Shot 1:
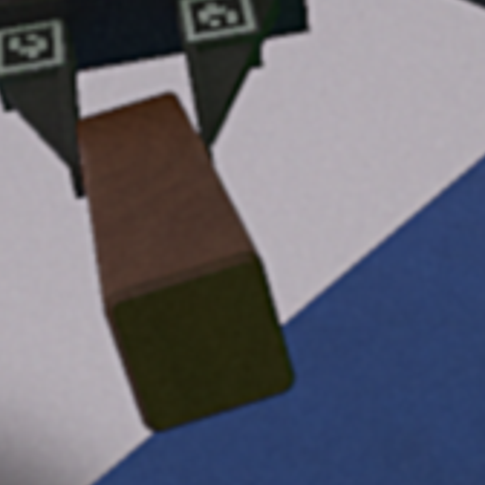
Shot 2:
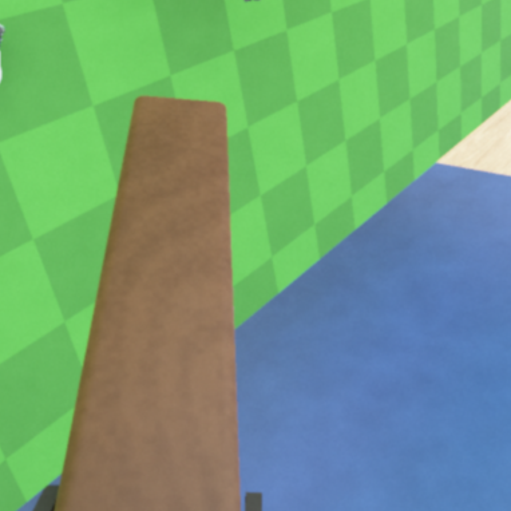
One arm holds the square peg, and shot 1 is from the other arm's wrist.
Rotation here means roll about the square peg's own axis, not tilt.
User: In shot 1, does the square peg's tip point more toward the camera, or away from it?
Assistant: toward
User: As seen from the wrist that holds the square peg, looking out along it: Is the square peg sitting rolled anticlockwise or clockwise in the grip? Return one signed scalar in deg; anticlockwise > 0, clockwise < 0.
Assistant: -6
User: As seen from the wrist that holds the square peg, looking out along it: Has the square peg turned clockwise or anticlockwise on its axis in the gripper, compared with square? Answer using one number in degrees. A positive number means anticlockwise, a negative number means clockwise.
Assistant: -6
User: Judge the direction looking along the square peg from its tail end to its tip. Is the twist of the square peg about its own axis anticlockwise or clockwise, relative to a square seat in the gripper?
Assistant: clockwise
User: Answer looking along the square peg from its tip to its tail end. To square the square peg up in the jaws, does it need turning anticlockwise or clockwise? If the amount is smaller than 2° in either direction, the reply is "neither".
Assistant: clockwise
